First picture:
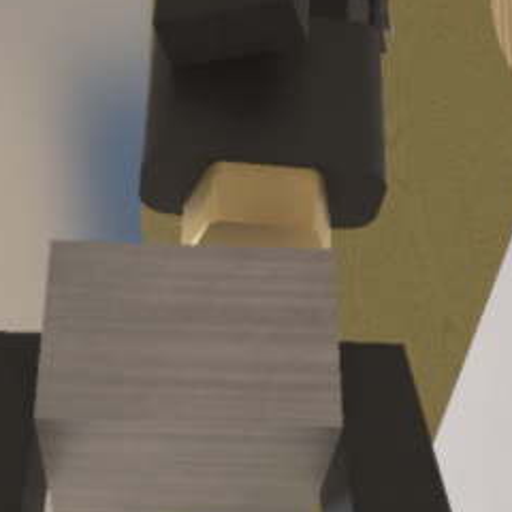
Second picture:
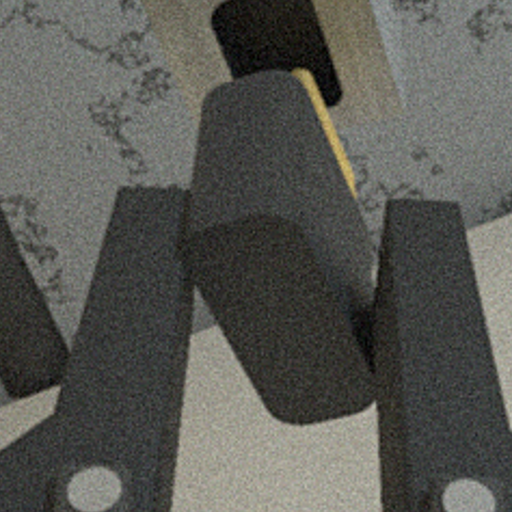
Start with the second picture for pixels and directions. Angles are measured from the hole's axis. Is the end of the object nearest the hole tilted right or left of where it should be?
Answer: left
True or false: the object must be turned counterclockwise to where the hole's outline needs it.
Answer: False
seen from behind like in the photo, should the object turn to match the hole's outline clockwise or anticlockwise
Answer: clockwise
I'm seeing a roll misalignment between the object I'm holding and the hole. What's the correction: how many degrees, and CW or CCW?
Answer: 2.6° CW
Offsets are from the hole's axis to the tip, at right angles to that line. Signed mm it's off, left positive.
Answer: -3.6 mm
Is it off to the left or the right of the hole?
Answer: right
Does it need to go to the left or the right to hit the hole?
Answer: left
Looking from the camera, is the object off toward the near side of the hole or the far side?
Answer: Far side
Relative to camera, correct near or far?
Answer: Near
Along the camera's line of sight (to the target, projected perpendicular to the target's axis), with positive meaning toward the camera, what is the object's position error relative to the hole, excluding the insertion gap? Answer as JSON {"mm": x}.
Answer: {"mm": -7.5}
